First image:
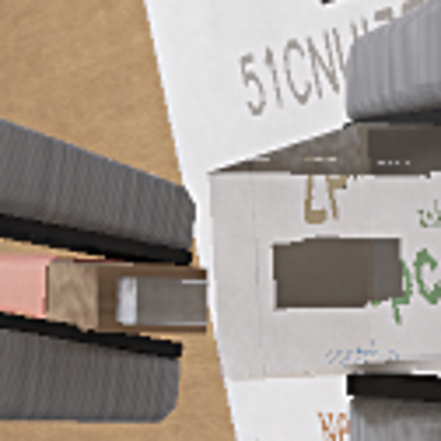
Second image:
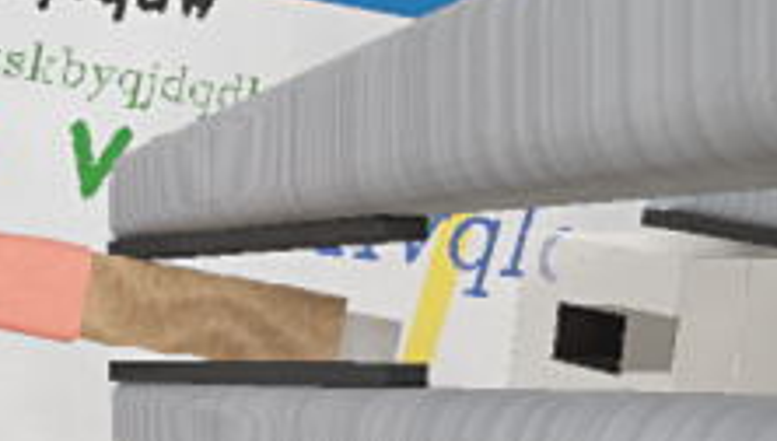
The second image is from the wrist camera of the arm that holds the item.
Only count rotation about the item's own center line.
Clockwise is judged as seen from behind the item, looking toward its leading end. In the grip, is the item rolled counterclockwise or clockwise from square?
clockwise
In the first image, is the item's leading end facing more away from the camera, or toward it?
toward
